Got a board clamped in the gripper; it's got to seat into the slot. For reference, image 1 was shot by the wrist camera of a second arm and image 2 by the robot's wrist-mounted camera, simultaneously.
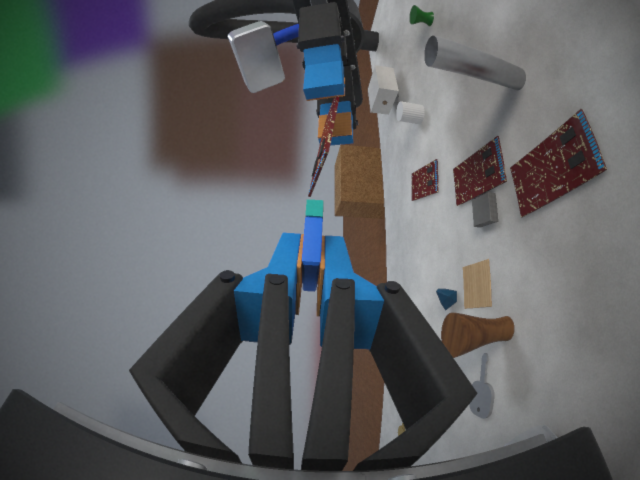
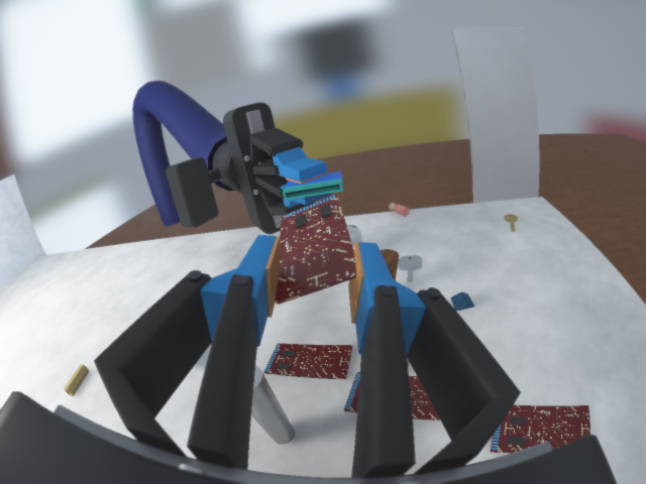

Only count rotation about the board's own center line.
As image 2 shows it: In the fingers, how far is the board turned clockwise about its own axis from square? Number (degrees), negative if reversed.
-26
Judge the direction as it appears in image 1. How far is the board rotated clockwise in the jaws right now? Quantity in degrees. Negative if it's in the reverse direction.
26
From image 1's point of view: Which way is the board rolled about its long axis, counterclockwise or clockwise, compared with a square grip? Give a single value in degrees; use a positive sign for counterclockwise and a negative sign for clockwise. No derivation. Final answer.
-26
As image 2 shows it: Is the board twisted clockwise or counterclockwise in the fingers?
Counterclockwise
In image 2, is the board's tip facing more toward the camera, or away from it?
Away
